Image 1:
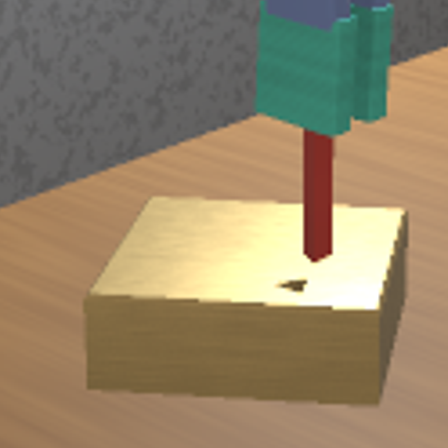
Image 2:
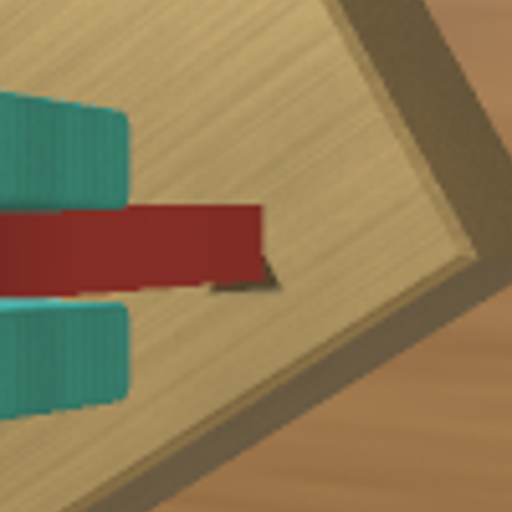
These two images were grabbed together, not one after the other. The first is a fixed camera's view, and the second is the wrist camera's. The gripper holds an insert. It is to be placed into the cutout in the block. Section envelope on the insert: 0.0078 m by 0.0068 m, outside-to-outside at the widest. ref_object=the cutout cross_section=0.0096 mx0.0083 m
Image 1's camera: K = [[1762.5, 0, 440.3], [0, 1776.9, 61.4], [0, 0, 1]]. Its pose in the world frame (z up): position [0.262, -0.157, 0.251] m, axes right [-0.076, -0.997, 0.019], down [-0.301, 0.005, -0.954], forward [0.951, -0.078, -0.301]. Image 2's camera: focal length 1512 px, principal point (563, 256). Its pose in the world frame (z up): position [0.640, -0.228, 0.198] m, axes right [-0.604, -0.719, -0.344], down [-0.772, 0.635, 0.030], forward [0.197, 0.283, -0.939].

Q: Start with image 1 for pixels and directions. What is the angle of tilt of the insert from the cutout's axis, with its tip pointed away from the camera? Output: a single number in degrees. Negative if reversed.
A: 0

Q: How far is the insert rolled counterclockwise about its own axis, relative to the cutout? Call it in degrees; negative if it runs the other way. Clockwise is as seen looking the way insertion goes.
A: -30

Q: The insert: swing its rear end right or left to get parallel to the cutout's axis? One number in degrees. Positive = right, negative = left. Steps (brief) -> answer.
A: Tip at (316, 257)
30 mm back along its center line: (317, 150)
If it were straight, that would be at (316, 149)
The difference has a component of 1.0 px right
At about 3.86 px/mm, that's 1.0 / 3.86 = 0.3 mm
Its rear end leans asin(0.3 / 30) = 1° that way, so its tip points left
Answer: -1

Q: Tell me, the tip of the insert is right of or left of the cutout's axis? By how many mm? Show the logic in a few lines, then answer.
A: Tip at (316, 257), cutout at (293, 285)
Gap along the axis ≈ 8.4 mm
Pushed straight in, it lands at (316, 286)
Its miss has a component of 22.6 px right
Scale that way ≈ 3.77 px/mm
Offset = 22.6 / 3.77 = 6.0 mm
Answer: Right, 6.0 mm

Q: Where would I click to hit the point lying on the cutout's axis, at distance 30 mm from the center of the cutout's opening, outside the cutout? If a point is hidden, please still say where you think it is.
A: (293, 179)

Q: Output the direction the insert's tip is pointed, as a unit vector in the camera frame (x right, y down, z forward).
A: [-0.03, 0.95, 0.30]

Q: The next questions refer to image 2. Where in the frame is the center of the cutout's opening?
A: (245, 269)

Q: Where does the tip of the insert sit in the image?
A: (244, 242)

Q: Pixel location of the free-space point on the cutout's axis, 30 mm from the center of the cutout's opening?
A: (70, 282)

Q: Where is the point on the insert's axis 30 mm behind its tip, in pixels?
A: (59, 250)

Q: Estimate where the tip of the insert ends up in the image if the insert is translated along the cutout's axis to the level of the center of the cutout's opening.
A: (285, 241)

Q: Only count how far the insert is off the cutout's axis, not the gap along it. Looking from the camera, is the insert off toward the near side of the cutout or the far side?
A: Near side

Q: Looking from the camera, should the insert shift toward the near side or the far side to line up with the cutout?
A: Far side

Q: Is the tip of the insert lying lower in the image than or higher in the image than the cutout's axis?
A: Higher
